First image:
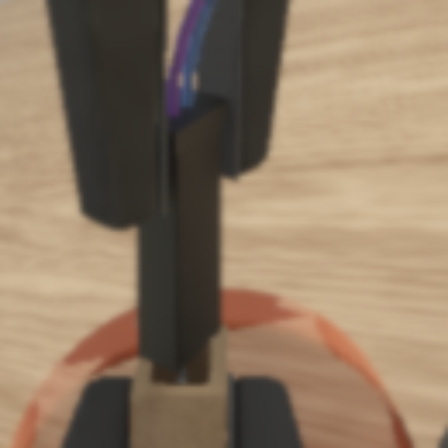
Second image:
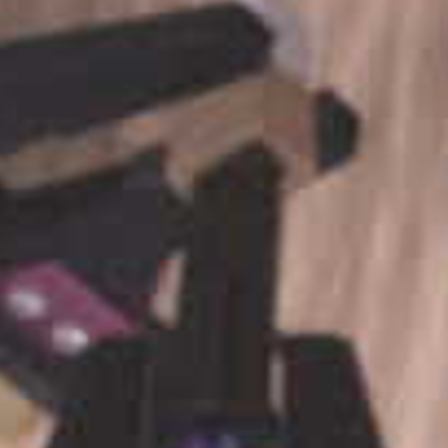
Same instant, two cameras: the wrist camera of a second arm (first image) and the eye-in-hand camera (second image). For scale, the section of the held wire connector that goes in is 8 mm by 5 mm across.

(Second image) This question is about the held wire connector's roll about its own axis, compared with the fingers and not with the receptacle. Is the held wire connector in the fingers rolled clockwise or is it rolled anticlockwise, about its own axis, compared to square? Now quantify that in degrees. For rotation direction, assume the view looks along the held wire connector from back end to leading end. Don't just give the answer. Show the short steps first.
Across its leading end, its midline runs from (197, 190) to (281, 184)
Square in the fingers, that would run from (197, 185) to (281, 188)
So it's rolled about 9° anticlockwise
=> Anticlockwise, 9°
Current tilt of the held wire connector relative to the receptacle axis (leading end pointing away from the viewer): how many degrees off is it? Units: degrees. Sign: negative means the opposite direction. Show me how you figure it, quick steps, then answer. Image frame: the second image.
If it were straight, the held wire connector would be seen about 45° from end-on
It's seen about 48° from end-on
Its back end leans 48 - 45 = 3° away from the viewer, so its leading end points toward the viewer
=> -3
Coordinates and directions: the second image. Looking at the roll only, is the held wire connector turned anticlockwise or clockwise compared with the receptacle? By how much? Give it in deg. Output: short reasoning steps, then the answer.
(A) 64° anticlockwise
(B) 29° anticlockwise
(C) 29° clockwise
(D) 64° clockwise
Across its leading end, its midline runs from (197, 190) to (281, 184)
Matched to the receptacle, that would run from (207, 205) to (272, 169)
So it's rolled about 29° clockwise
=> C
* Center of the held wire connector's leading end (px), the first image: (180, 344)
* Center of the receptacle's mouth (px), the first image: (182, 357)
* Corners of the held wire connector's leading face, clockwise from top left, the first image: (135, 358), (181, 314), (223, 330), (179, 376)
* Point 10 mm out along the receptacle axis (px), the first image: (182, 258)
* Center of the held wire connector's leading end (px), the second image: (239, 187)
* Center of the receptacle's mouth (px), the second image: (241, 177)
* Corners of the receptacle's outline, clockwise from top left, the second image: (186, 181), (257, 136), (295, 173), (224, 216)
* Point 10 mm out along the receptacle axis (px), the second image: (238, 264)
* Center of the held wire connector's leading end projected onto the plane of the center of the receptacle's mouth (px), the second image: (239, 176)
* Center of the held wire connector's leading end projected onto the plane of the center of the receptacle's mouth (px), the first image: (180, 357)
